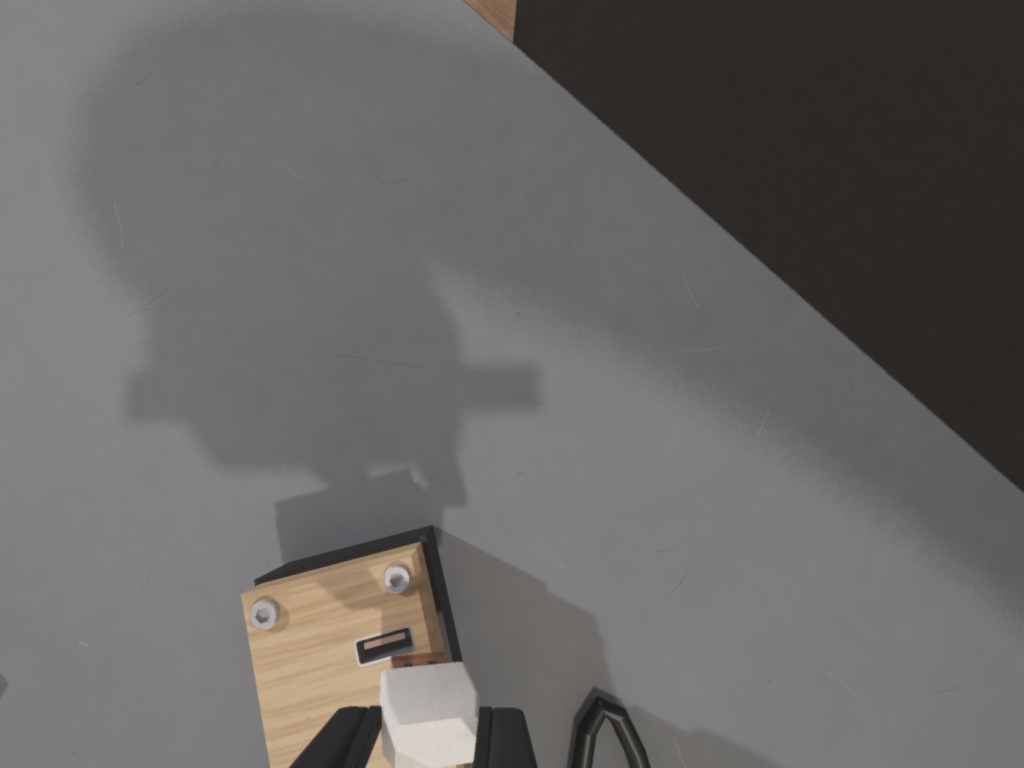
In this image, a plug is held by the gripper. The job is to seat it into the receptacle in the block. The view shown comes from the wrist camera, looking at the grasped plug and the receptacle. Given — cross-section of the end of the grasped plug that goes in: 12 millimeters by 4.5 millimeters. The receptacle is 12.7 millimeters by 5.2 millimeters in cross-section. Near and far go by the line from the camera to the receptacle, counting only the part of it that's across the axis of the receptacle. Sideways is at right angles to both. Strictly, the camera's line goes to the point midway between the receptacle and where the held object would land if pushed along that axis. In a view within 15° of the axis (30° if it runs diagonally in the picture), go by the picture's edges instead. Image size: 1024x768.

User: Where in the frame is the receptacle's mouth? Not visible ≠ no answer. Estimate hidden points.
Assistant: (384, 645)
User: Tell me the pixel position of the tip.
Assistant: (417, 663)
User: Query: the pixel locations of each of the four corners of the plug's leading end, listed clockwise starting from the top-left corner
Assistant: (390, 656), (443, 651), (442, 671), (390, 676)
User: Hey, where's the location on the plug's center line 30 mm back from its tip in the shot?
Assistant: (435, 735)
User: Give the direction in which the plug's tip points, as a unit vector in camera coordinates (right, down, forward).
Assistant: [-0.28, 0.08, 0.96]
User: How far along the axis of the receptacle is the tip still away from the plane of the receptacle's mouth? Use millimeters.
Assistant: 2.4 mm
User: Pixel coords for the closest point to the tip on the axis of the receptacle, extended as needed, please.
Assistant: (383, 649)
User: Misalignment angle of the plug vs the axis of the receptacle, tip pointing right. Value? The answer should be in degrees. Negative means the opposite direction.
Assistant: -13
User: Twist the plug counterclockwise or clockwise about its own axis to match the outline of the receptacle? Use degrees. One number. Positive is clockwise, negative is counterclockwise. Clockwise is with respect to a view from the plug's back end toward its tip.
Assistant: -14
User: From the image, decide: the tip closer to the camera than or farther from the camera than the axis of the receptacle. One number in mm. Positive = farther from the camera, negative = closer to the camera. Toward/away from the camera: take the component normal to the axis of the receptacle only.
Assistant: 0.3
